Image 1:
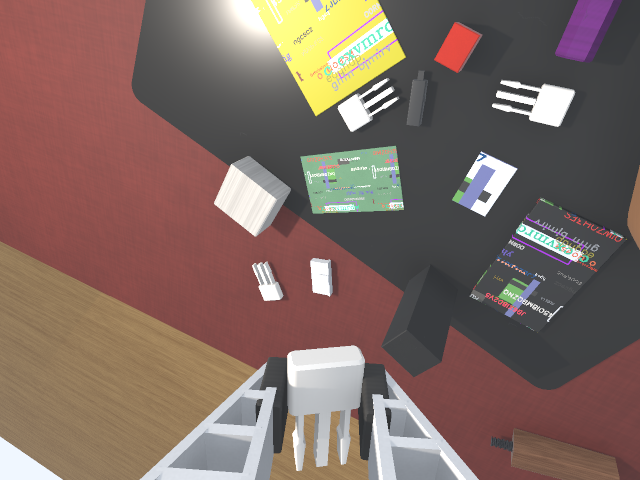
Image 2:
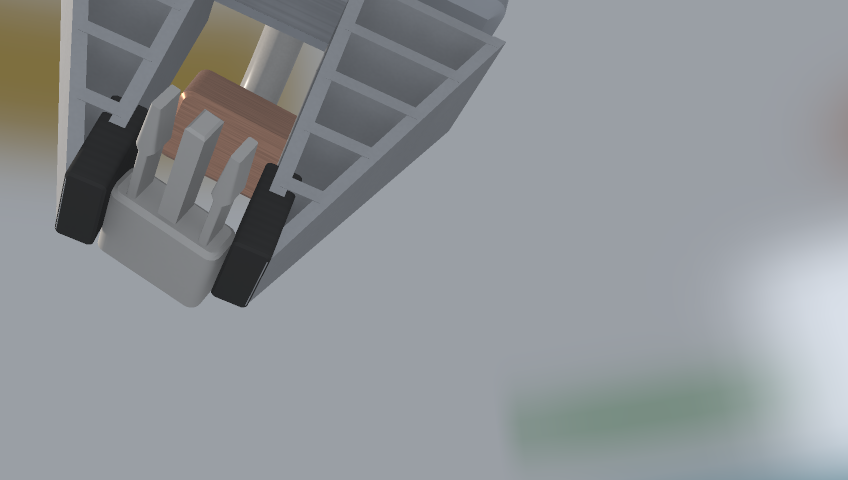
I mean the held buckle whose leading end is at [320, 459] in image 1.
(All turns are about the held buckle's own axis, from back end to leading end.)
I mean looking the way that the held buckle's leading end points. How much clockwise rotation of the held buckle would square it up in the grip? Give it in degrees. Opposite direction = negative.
14
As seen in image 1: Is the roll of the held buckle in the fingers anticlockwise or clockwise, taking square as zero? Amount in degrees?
14 degrees anticlockwise
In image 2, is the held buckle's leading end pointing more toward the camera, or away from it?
toward
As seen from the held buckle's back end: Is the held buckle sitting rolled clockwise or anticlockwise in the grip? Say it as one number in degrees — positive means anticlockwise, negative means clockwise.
14
